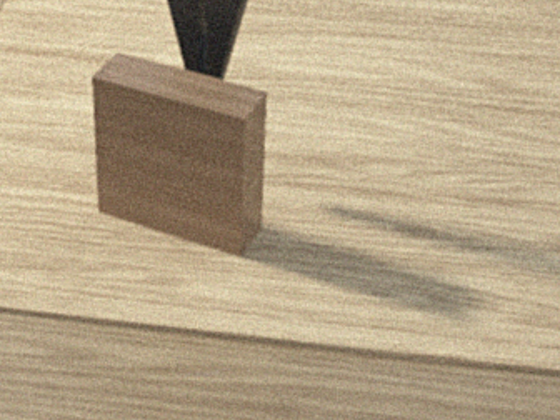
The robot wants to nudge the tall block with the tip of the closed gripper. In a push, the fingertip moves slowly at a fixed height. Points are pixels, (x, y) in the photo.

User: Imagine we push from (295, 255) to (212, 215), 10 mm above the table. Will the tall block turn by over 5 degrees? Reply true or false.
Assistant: false
